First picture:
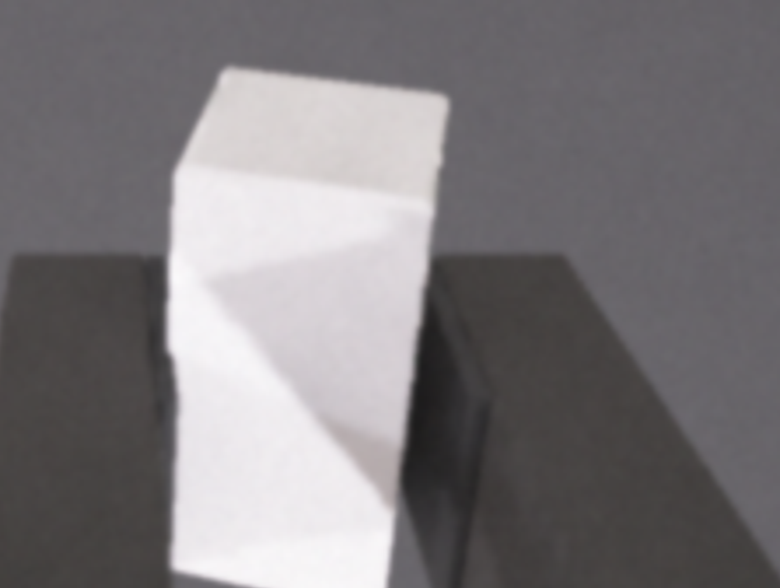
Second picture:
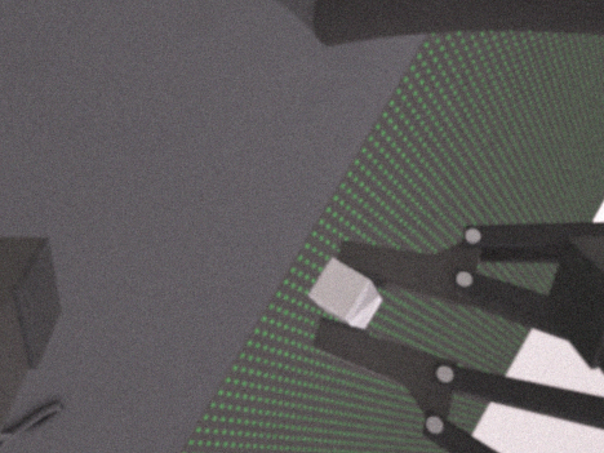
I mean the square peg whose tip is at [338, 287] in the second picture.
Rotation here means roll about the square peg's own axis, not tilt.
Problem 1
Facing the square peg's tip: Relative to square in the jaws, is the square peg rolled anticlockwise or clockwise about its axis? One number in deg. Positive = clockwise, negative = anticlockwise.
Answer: +17
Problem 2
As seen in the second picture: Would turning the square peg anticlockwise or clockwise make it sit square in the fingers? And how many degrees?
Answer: 17° anticlockwise
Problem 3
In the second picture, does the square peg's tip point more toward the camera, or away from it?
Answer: Toward
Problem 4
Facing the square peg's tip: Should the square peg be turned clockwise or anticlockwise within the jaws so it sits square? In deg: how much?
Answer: 17° anticlockwise
